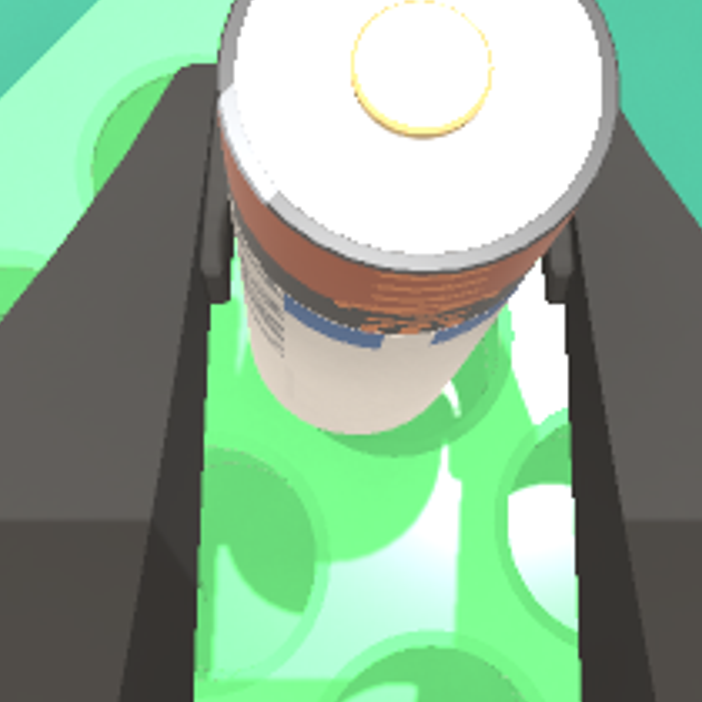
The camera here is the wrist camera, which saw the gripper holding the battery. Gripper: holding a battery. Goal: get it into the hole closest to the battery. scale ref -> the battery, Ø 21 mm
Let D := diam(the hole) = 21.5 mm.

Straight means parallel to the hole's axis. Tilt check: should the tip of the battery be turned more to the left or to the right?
right

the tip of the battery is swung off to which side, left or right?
left

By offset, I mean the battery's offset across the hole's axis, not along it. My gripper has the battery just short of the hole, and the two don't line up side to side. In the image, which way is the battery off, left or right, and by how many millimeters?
Left, 3.8 mm
